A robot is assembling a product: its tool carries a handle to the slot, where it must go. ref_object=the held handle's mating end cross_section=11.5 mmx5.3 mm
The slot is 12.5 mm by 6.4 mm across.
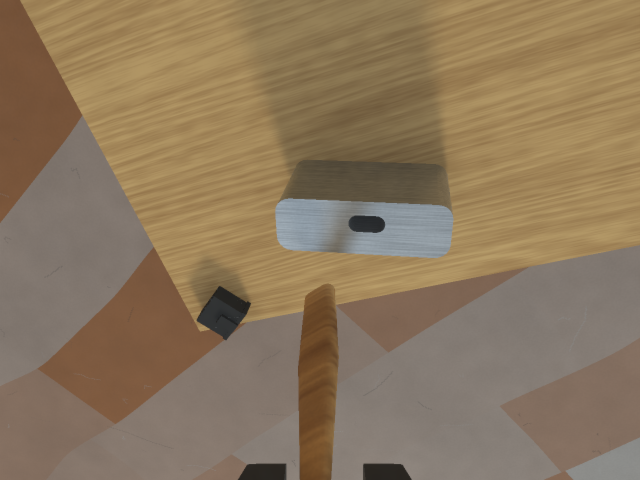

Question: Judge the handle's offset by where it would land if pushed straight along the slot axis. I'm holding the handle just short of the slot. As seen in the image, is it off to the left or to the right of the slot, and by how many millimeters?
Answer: To the left, 11.0 mm

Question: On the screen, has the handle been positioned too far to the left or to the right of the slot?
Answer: It has been positioned too far to the left.

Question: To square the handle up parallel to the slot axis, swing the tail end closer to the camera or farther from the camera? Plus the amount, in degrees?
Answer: Farther, 16°

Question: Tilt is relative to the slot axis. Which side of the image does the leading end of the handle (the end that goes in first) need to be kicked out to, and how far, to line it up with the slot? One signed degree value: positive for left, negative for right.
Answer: -5°

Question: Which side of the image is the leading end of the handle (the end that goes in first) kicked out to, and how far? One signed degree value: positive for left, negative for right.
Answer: 5°

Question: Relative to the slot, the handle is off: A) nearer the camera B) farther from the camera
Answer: B

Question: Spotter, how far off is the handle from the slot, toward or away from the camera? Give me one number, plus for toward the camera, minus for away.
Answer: -27.1 mm

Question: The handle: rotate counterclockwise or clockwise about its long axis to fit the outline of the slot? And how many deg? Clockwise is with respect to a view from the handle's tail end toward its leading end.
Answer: Clockwise, 31°

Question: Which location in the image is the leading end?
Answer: (320, 291)

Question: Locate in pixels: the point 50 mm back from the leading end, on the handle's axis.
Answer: (318, 354)

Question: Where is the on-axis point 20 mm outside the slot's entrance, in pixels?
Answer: (362, 254)

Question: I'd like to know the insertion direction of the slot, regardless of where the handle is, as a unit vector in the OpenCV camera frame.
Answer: [0.14, -0.49, 0.86]

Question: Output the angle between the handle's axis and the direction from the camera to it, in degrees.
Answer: 20°

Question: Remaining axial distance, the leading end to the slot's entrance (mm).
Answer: 6.1 mm

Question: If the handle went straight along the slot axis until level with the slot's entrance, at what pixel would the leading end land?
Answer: (322, 281)

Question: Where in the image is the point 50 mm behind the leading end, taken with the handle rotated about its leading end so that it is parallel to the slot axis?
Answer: (293, 393)
